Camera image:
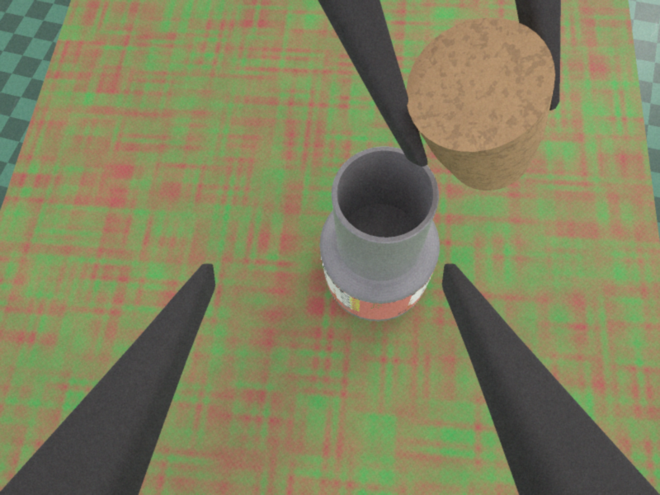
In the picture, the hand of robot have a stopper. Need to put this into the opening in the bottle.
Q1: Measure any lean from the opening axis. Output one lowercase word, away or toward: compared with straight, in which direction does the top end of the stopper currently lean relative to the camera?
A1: toward
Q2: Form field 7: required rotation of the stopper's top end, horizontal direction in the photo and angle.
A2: Right, 14°
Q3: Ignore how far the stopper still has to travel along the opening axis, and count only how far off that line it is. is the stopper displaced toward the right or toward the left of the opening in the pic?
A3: toward the right
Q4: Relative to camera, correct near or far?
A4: Near
